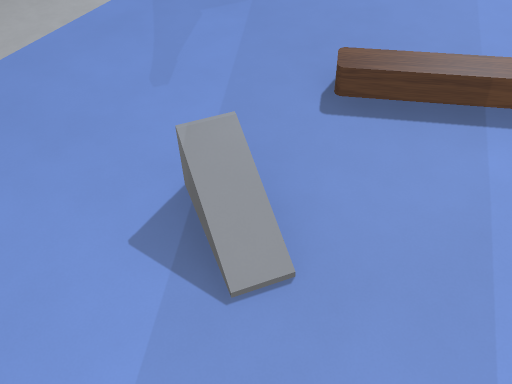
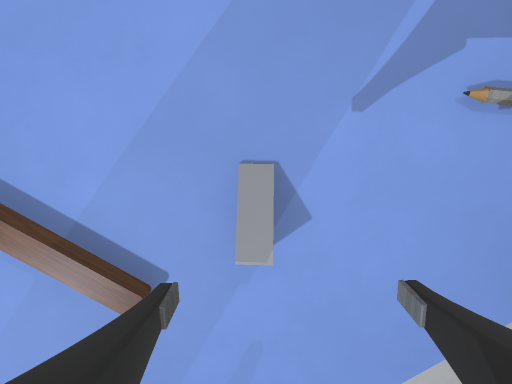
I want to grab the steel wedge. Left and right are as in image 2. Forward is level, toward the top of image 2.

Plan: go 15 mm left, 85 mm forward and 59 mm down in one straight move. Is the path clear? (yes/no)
yes
